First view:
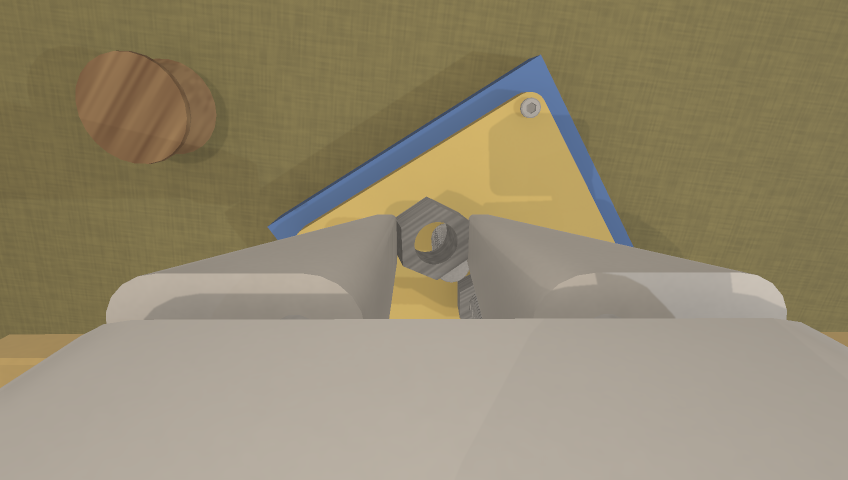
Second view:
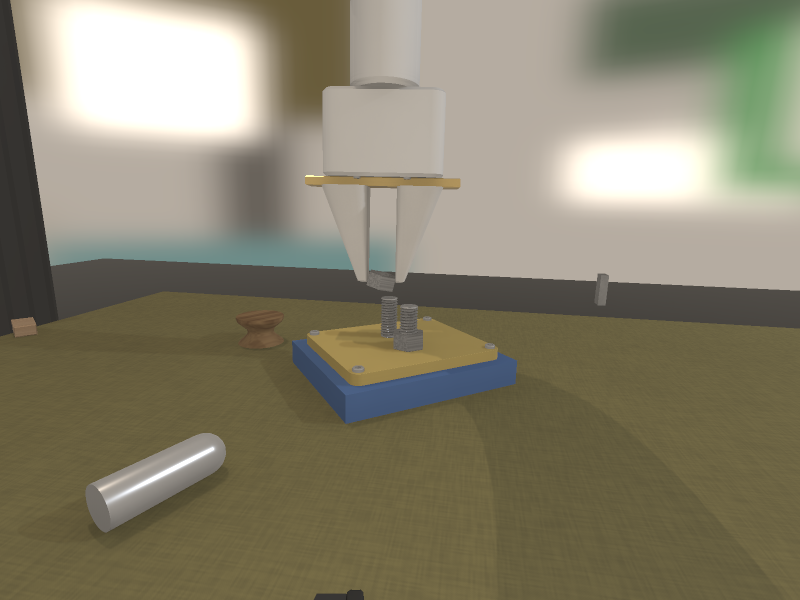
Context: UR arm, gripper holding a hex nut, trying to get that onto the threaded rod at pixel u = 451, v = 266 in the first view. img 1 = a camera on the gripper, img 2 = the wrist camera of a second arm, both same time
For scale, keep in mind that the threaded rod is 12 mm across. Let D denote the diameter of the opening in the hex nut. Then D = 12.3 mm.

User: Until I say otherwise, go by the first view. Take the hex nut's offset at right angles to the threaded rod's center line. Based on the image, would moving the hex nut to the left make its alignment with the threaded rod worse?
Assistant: Yes

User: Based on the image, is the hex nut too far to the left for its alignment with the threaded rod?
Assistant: Yes

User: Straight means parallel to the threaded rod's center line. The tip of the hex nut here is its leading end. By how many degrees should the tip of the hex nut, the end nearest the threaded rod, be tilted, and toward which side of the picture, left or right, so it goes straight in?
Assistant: 14° to the right

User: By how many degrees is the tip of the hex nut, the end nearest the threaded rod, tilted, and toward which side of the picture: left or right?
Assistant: 14° to the left

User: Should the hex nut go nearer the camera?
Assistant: No

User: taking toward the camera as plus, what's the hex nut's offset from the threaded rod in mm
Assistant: +14.0 mm
